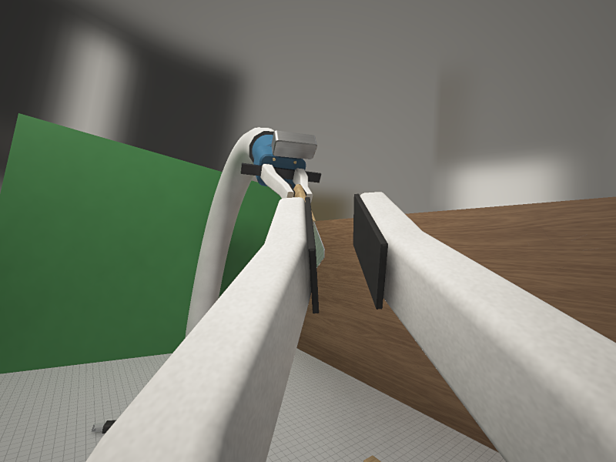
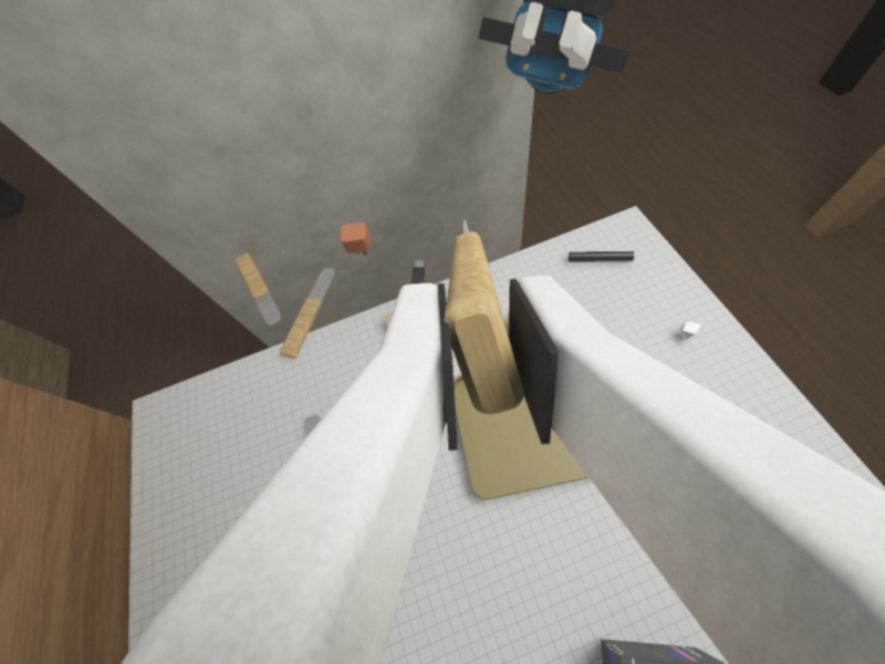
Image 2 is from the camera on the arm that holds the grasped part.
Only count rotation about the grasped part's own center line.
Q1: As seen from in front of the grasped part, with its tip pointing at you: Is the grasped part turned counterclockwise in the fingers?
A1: no

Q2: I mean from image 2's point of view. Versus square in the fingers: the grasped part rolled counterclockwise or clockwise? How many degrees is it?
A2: 15° counterclockwise

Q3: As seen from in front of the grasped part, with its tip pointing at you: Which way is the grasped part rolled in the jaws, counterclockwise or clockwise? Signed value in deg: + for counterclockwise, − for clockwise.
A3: -15

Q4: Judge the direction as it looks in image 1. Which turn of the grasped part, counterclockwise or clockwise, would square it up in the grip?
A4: counterclockwise
